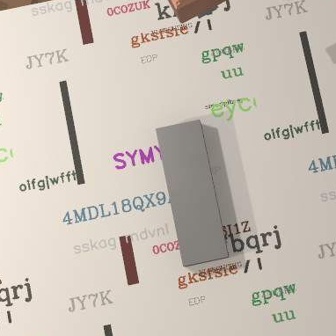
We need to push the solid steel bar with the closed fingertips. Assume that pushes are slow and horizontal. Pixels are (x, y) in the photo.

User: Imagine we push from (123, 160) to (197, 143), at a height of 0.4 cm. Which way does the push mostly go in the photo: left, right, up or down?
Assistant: right

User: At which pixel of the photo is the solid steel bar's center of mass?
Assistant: (192, 193)

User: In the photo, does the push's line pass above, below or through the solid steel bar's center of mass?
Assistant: Above it

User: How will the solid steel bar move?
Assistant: It slides, and turns clockwise by about 30° (seen from above).
